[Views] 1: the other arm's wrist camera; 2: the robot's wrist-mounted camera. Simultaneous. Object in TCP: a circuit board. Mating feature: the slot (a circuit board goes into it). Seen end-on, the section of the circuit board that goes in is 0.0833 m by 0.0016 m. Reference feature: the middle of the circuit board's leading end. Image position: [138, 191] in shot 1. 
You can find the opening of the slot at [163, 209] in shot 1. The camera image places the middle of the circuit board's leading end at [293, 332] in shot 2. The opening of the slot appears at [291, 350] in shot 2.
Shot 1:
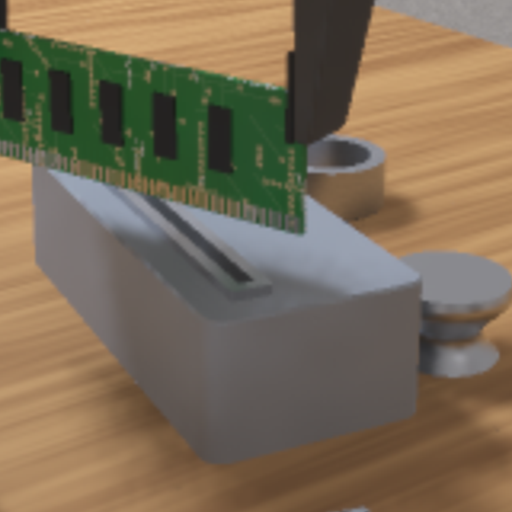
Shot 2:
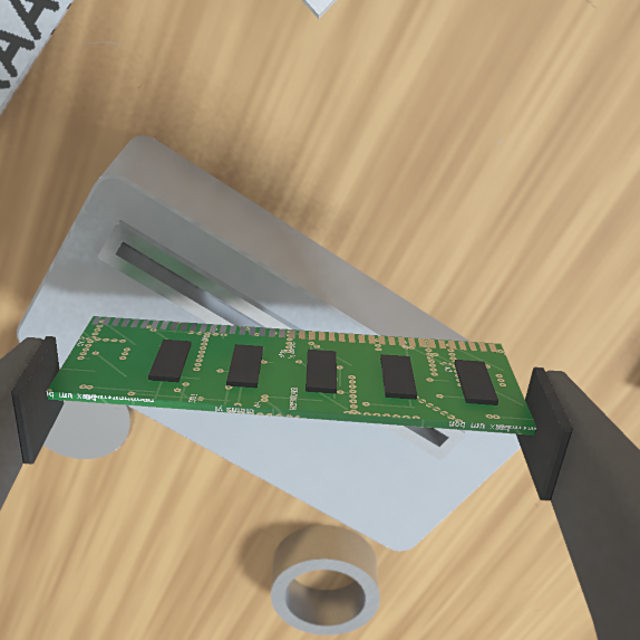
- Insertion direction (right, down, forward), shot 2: [0.07, -0.51, 0.86]

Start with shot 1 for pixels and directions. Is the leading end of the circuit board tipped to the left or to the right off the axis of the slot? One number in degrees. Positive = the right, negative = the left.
+1
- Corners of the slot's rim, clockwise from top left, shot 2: [123, 241], [448, 436], [438, 446], [116, 254]
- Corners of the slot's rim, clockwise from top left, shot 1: [90, 152], [104, 150], [254, 280], [238, 283]

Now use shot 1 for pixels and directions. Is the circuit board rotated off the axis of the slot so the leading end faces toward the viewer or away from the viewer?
Away

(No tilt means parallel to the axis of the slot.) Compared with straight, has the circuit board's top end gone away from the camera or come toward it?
Toward
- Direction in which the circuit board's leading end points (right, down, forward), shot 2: [0.08, -0.48, 0.87]
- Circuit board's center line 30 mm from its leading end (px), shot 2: [286, 413]
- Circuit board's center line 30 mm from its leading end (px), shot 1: [134, 57]
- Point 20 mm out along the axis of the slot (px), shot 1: [162, 123]
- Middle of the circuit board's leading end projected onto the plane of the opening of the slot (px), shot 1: [139, 220]
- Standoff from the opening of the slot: 7 mm
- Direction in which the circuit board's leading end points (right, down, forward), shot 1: [-0.01, 0.95, 0.33]

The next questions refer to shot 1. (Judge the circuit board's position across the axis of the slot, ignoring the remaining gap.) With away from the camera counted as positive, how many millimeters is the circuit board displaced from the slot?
-6 mm
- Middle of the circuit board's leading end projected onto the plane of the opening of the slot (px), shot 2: [294, 317]

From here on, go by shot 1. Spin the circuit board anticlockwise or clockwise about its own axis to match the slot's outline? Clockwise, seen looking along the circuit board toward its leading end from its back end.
Clockwise

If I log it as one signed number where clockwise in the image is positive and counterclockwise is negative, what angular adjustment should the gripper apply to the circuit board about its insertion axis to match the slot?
31°
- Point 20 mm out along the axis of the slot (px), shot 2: [287, 402]

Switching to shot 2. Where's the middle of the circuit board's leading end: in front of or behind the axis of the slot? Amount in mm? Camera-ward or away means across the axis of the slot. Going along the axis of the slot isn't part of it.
In front, 8 mm

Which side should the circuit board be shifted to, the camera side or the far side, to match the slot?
The far side, 8 mm.

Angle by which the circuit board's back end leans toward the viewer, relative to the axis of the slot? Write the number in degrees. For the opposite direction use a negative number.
+2

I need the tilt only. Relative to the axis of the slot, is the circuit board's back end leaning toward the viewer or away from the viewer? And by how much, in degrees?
Toward, 2°
